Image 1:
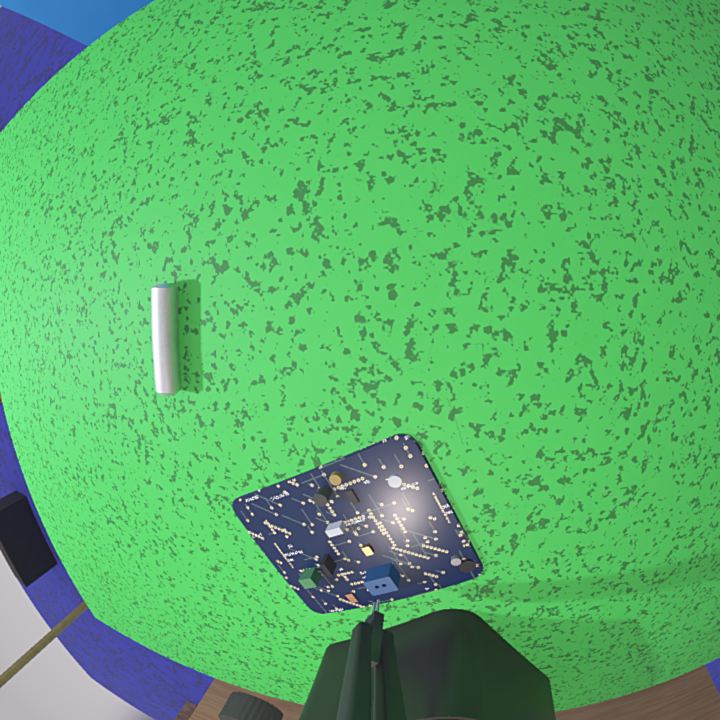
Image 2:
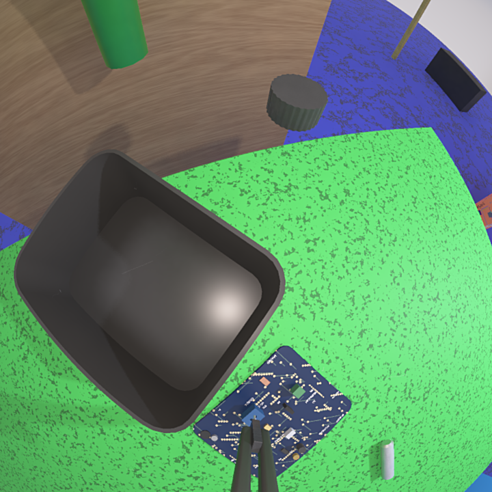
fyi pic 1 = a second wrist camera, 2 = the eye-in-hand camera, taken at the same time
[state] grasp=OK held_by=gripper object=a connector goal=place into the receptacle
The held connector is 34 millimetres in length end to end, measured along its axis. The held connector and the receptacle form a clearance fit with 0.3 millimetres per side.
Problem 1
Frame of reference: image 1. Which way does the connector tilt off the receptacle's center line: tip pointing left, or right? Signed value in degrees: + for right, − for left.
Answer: -4.2
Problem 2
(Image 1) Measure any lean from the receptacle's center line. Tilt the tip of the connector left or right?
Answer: Right
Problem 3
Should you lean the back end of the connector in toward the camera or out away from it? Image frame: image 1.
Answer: away
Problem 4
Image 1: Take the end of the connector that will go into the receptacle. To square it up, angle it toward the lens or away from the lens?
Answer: Toward the lens
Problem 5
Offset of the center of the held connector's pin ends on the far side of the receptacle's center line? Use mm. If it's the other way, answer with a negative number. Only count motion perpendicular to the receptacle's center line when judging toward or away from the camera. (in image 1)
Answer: 4
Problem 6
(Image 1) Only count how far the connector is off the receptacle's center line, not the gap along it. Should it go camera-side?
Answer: Yes.
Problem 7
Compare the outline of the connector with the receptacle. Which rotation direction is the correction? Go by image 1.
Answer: Clockwise
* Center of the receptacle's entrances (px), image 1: (380, 586)
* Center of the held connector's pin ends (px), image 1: (376, 602)
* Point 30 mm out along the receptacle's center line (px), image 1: (367, 639)
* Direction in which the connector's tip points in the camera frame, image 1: [0.12, -0.14, 0.98]
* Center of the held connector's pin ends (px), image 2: (253, 418)
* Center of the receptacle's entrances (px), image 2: (253, 418)
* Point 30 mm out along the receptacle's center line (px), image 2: (258, 439)
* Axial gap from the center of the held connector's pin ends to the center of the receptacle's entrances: 7 mm
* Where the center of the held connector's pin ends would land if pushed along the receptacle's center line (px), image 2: (252, 413)
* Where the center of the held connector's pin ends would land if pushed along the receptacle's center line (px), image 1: (379, 591)
